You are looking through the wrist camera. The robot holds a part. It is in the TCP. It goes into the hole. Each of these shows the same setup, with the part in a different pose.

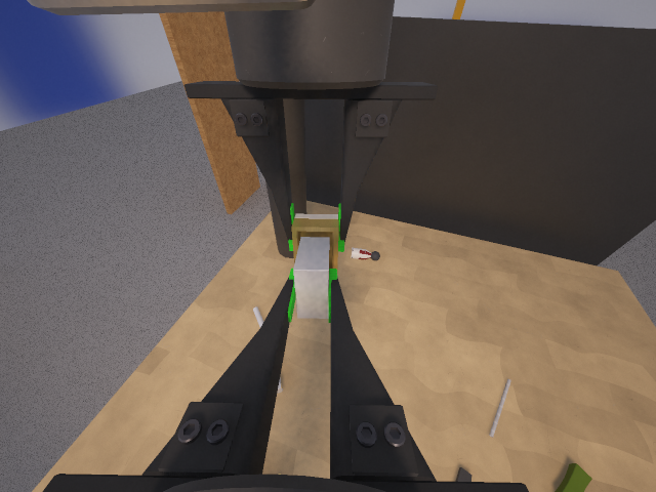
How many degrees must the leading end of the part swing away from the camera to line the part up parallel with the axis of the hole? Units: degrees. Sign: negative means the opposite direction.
0

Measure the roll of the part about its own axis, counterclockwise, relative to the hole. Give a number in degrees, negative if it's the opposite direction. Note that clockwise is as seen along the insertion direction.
0

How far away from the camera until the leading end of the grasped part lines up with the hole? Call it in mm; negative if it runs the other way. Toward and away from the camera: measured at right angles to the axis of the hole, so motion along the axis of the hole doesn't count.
0.0

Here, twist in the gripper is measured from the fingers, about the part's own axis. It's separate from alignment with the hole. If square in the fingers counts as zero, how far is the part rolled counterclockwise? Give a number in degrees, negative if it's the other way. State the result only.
0
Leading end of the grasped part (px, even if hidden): (315, 259)
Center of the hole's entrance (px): (315, 258)

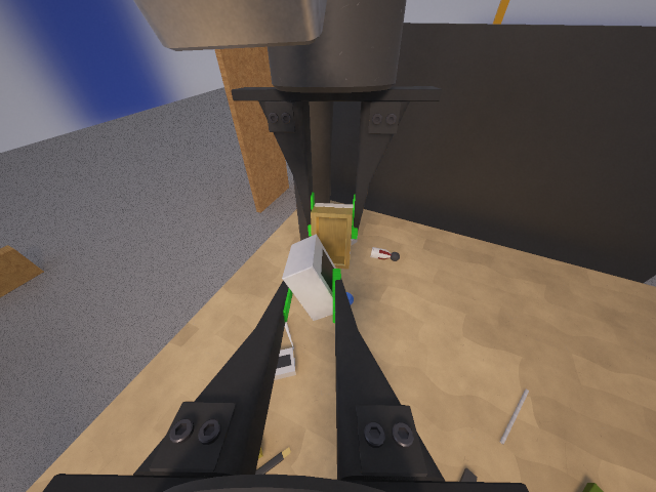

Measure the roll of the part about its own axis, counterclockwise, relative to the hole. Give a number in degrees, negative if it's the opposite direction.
27

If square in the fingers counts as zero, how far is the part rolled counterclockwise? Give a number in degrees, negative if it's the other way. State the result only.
27
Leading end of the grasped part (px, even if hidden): (316, 259)
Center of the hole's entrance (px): (330, 242)

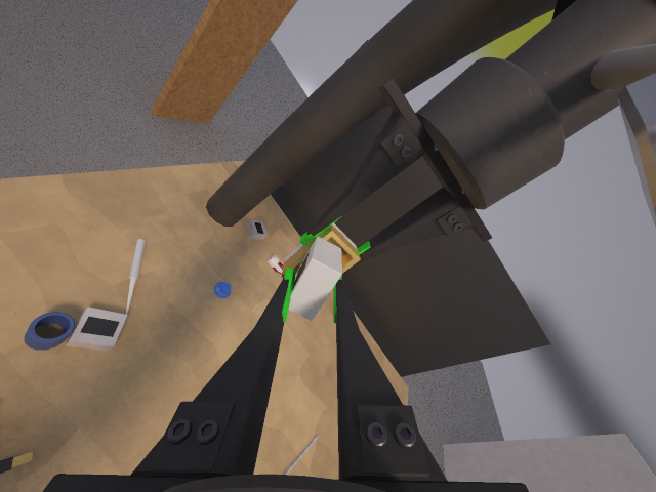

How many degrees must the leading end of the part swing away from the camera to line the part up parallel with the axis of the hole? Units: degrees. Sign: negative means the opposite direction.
-6

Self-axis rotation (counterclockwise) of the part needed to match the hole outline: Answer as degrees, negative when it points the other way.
-20

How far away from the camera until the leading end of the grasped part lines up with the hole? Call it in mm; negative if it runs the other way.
4.0

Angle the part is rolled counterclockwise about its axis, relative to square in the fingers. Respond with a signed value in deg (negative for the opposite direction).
-28
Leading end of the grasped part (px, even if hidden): (317, 263)
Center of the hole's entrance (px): (321, 266)

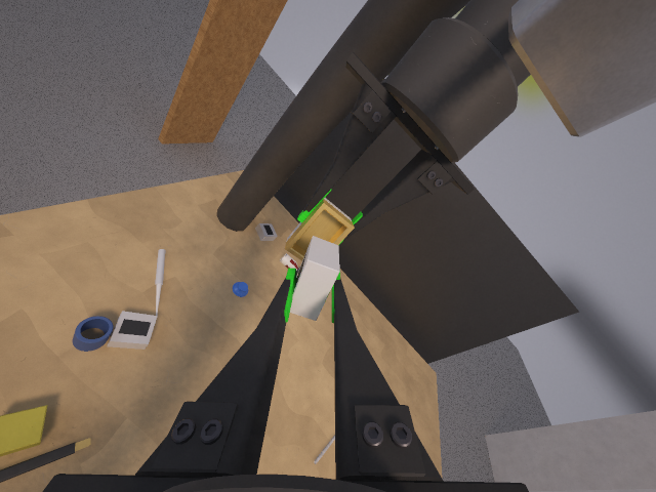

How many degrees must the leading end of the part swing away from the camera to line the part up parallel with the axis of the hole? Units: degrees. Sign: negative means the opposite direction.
-3

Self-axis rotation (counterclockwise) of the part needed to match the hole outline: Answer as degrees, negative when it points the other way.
-18

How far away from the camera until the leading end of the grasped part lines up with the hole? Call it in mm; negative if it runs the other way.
-7.7

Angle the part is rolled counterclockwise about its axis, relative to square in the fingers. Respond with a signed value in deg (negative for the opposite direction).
-21
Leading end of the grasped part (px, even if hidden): (316, 262)
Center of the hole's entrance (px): (319, 238)

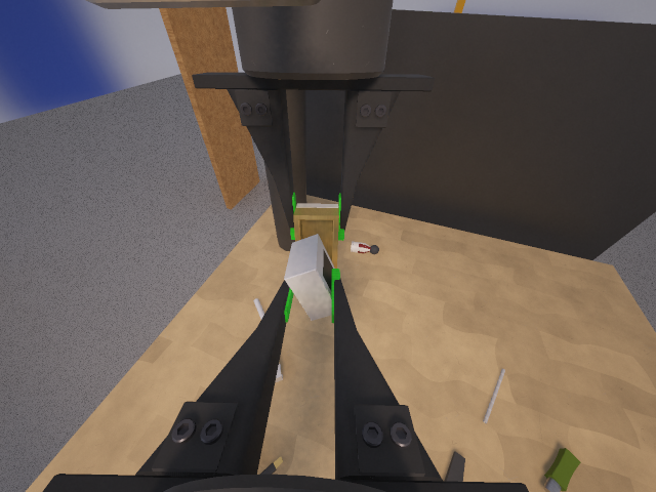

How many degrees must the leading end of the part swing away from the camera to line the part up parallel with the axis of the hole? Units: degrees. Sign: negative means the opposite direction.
2

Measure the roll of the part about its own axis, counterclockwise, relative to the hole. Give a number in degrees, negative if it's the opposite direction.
22

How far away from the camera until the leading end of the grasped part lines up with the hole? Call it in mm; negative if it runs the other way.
-3.4

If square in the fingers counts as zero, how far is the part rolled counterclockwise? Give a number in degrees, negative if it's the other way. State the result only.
22
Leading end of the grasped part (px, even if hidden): (315, 258)
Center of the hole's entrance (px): (316, 246)

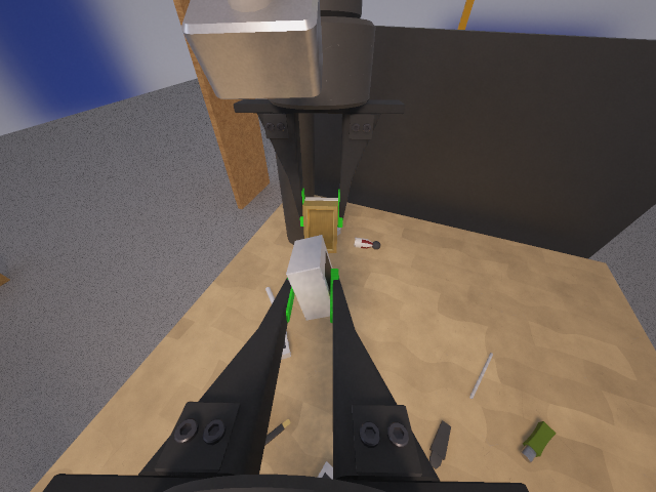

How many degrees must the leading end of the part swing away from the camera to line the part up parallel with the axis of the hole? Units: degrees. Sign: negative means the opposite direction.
-1

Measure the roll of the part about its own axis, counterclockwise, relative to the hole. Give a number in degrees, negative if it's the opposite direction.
15

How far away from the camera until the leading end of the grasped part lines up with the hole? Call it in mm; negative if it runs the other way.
8.1

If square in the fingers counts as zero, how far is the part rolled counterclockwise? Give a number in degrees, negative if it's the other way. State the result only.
15
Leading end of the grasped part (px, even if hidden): (316, 259)
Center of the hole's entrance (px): (320, 230)

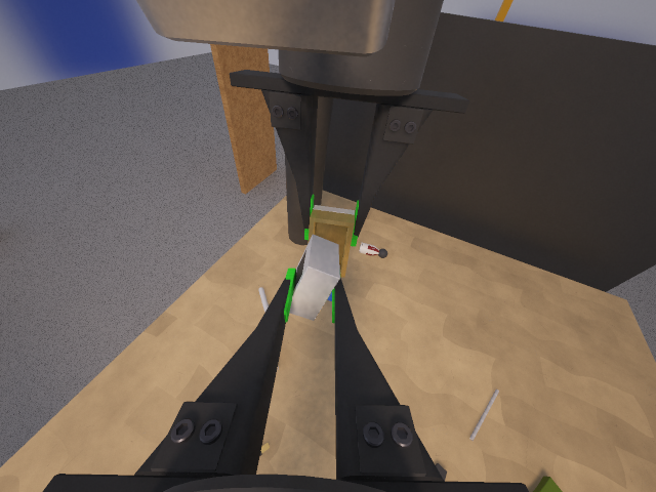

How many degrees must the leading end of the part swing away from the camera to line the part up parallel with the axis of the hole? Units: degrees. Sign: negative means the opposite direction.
-3

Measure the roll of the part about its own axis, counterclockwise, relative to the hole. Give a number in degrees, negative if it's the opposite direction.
-19

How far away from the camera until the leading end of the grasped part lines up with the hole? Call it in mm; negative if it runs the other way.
-2.0

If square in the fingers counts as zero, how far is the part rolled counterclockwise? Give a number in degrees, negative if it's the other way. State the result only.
-24
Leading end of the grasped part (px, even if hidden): (315, 259)
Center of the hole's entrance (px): (328, 249)

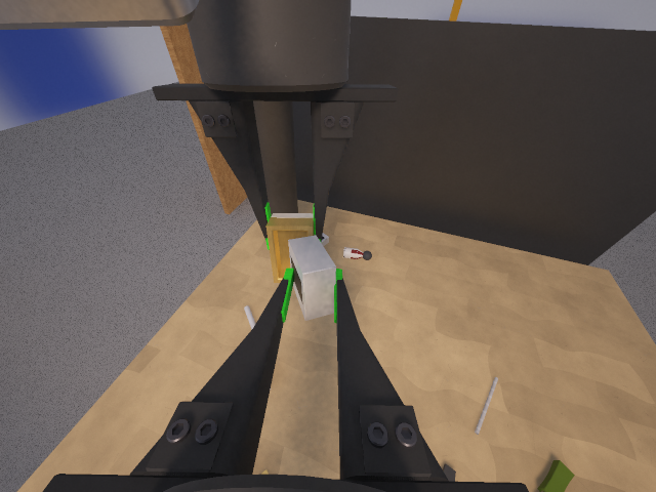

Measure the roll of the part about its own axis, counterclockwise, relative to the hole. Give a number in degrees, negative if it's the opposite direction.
0

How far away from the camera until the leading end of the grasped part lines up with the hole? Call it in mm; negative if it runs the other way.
3.6

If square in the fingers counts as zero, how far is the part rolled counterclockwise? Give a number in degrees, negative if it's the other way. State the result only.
0
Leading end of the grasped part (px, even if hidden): (303, 259)
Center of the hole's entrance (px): (291, 256)
